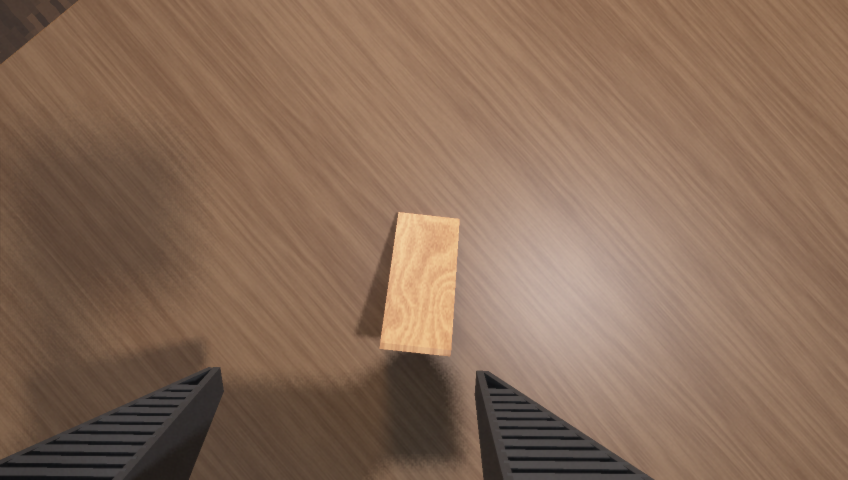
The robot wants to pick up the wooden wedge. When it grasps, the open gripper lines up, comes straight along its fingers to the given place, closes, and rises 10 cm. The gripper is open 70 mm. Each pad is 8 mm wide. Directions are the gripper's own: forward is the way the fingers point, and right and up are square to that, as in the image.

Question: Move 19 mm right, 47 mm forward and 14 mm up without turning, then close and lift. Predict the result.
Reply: It's held firmly, and lifts cleanly.

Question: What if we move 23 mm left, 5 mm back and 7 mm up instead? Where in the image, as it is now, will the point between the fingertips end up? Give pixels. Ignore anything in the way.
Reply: [257, 369]

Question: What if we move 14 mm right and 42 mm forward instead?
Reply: [402, 307]
